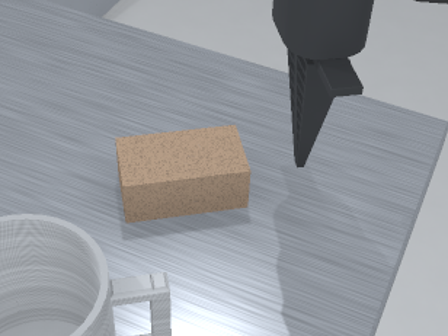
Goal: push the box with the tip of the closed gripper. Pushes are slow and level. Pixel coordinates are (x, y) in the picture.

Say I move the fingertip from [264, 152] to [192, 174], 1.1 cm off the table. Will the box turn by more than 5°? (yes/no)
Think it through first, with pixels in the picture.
In the picture, it goes mostly left.
The center of mass is at [182, 172]. Projected to the push's height, it's at [182, 178].
The push's line passes through the center of mass.
Pushing left, through the center of mass, slides it with almost no turn.
Answer: no
